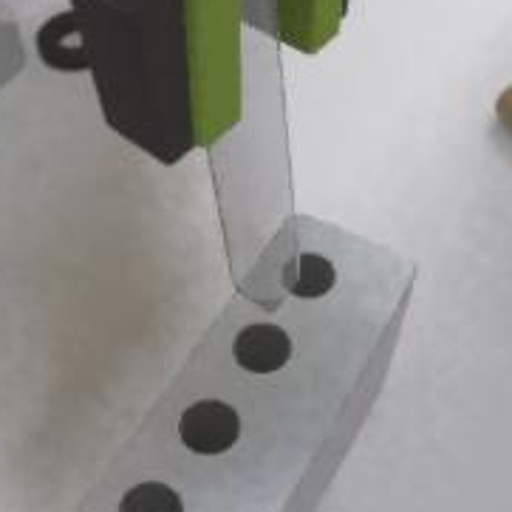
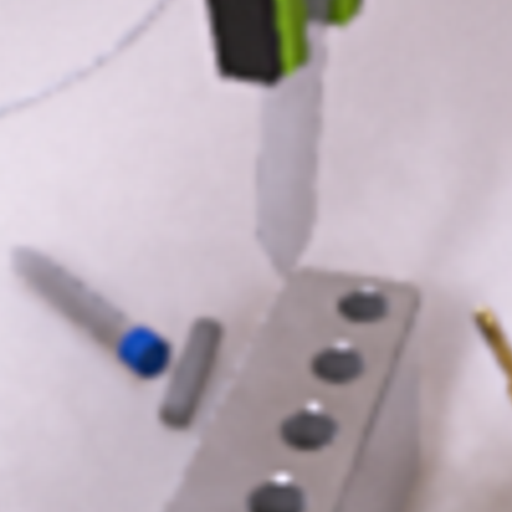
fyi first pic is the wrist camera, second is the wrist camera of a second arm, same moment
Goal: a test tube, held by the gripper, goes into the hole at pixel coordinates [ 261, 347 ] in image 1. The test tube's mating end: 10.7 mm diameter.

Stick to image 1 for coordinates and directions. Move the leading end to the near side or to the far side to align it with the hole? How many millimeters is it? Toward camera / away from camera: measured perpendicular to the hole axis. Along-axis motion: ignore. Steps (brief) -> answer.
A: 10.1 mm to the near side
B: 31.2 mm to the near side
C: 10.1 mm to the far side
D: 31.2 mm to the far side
Image 1: leading end at [270, 306], hole at [261, 347]
Image 2: leading end at [282, 271], hole at [309, 428]
Let g be the gap along the axis, d the offset away from image 1's camera, and s the offset to the right in image 1
s ≈ 1.5 mm
In image 1 it looks 6.6 mm out along the axis: 0.47 g + 0.88 d - 0.01 s = 6.6
In image 2 it looks 30.4 mm out along the axis: 0.71 g - 0.7 d - 0.11 s = 30.4
Solving: g = 33.1 mm, d = -10.1 mm
=> C
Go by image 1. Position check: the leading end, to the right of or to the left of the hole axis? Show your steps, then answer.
Leading end at [270, 306], hole at [261, 347]
Gap along the axis ≈ 33.2 mm
Pushed straight in, it lands at [268, 390]
Its miss has a component of 7.4 px right
Scale that way ≈ 4.99 px/mm
Offset = 7.4 / 4.99 = 1.5 mm
=> Right
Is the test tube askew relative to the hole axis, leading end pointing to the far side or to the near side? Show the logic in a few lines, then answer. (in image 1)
If it were straight, the test tube would be seen about 31° from end-on
It's seen about 34° from end-on
Its top leans 34 - 31 = 3° to the far side, so its leading end points to the near side
=> Near side
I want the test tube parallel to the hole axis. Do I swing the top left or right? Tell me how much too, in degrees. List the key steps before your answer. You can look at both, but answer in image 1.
Leading end at [270, 306]
30 mm back along its center line: [252, 181]
If it were straight, that would be at [271, 190]
The difference has a component of 18.6 px left
At about 7.51 px/mm, that's 18.6 / 7.51 = 2.5 mm
Its top leans asin(2.5 / 30) = 5° that way, so its leading end points right
=> 5° right
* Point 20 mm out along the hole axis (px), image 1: [261, 296]
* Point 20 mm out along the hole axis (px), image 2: [304, 355]
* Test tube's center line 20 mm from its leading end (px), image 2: [286, 185]
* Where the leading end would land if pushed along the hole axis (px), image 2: [292, 397]
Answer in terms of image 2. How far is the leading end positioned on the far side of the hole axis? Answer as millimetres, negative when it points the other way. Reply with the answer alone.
+9.7
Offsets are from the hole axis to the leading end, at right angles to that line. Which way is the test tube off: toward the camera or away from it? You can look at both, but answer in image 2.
Away from the camera, 9.7 mm.
